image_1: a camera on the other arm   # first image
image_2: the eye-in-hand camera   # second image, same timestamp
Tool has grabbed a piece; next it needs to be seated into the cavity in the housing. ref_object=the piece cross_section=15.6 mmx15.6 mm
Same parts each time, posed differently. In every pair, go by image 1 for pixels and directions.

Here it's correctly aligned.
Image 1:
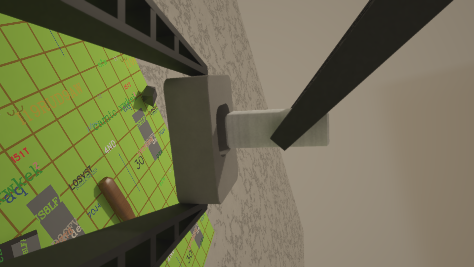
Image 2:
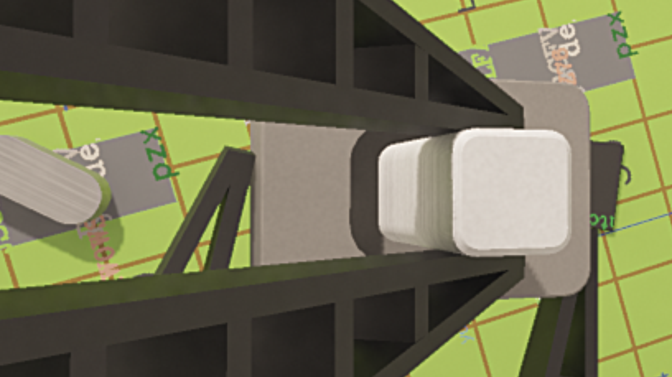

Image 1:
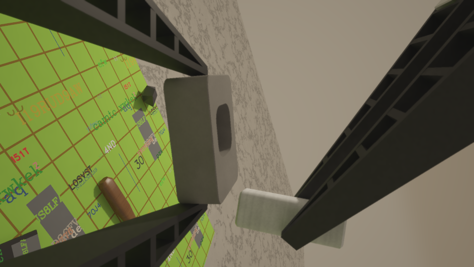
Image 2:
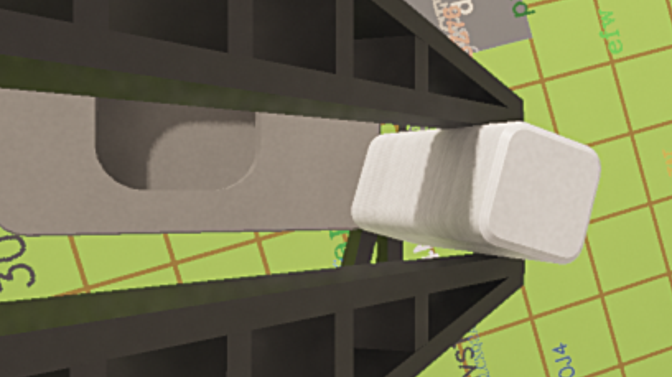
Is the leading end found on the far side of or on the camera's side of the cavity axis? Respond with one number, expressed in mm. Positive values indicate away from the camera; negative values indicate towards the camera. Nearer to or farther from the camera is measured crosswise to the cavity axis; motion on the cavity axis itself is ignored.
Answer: -1.4
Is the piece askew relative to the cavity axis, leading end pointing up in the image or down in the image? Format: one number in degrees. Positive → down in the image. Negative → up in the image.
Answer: -10
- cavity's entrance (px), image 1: (224, 129)
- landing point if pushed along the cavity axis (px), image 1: (223, 205)

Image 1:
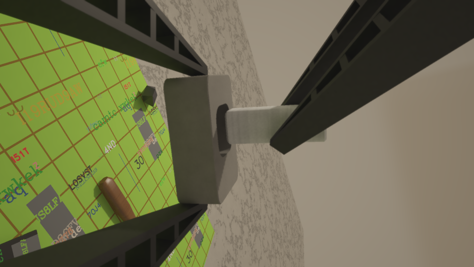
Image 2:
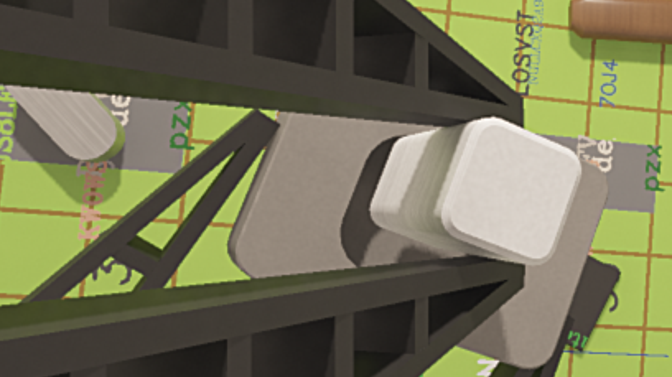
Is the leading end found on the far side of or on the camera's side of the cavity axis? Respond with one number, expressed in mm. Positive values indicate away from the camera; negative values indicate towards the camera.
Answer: +3.3
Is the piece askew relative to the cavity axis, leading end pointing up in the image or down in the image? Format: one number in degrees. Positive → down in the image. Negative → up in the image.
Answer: 0
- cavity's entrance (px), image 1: (224, 129)
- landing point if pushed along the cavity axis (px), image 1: (226, 125)

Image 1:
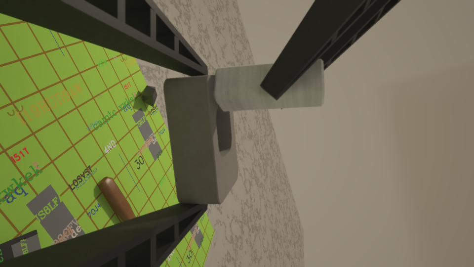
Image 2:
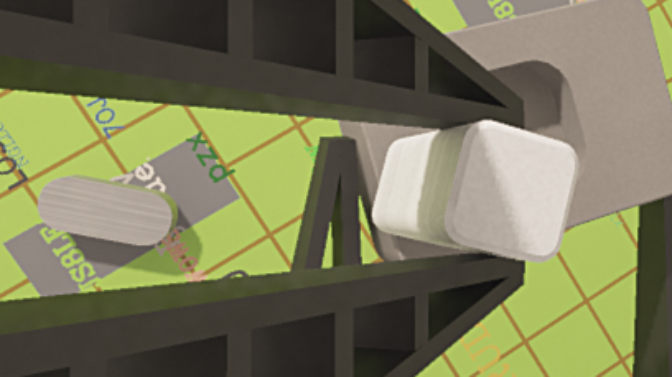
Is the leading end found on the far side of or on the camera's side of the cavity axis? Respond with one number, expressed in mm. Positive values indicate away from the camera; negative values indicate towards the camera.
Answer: -7.1
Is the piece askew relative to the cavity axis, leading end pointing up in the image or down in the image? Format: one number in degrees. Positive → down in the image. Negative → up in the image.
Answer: 0
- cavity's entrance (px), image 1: (224, 129)
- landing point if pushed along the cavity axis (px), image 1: (217, 90)

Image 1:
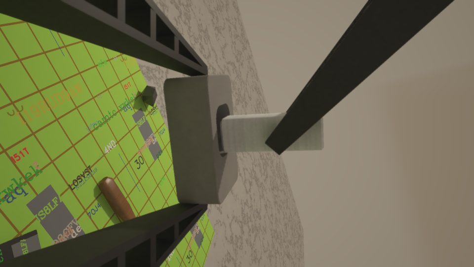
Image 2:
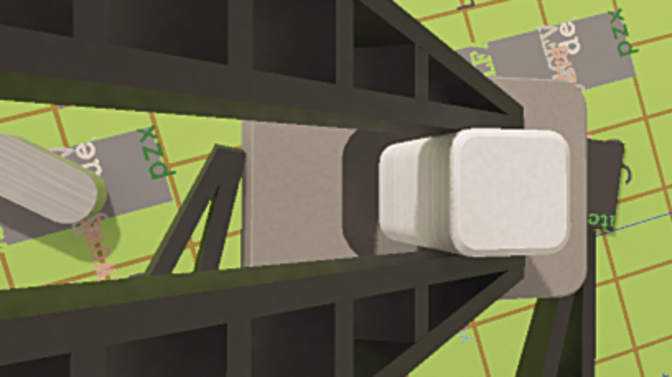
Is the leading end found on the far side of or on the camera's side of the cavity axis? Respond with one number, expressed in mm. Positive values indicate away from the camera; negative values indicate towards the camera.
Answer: +0.2
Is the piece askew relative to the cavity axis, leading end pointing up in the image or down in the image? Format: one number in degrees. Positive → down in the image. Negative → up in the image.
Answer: 0
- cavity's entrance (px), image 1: (224, 129)
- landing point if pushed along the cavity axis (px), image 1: (224, 133)
